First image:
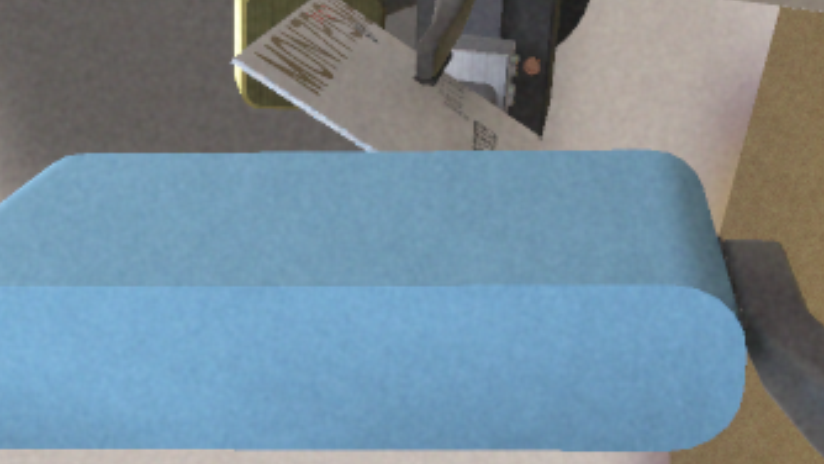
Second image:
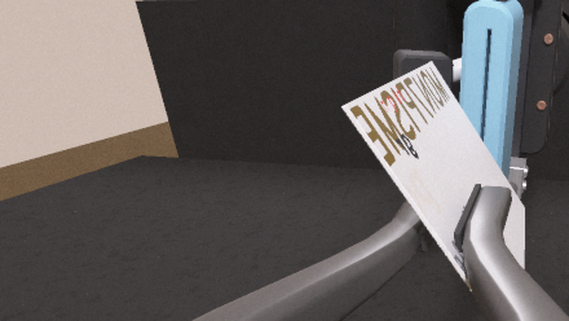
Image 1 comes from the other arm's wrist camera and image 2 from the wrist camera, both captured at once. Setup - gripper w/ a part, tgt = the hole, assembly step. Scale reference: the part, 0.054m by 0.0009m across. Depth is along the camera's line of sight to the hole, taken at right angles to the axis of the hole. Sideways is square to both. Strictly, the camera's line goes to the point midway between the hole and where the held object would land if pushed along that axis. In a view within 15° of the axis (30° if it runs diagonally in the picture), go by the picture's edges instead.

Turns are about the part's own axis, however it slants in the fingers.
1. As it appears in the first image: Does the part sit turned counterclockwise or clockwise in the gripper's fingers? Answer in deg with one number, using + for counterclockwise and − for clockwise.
-30
